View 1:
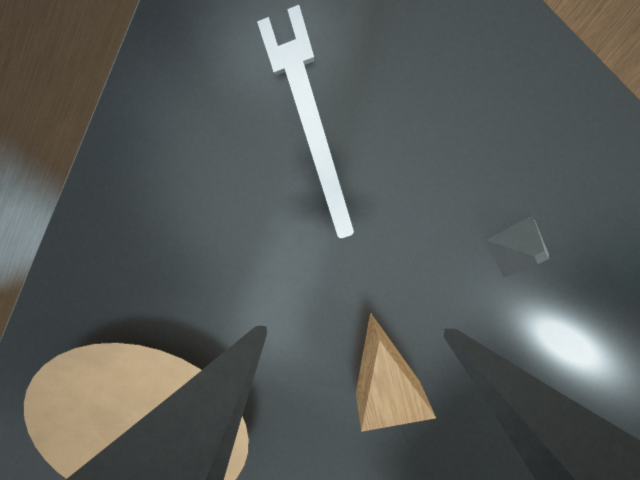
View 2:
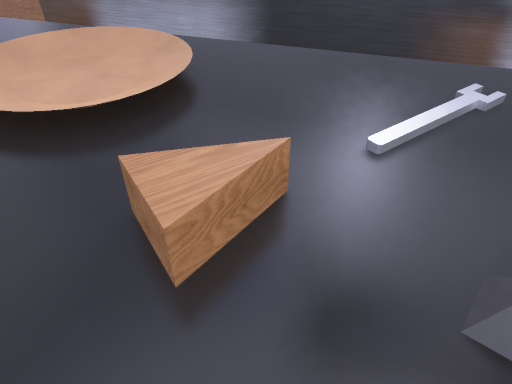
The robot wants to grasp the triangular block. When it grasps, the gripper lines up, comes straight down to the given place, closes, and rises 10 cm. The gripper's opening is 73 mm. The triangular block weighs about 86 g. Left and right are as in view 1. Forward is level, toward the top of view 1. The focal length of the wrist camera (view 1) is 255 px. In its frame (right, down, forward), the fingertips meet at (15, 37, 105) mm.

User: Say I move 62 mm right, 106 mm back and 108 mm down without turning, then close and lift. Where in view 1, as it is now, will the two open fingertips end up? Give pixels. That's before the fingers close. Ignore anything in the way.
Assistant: (364, 355) and (442, 356)

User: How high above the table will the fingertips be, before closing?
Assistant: 25 mm

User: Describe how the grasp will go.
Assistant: It's held firmly, and lifts cleanly.
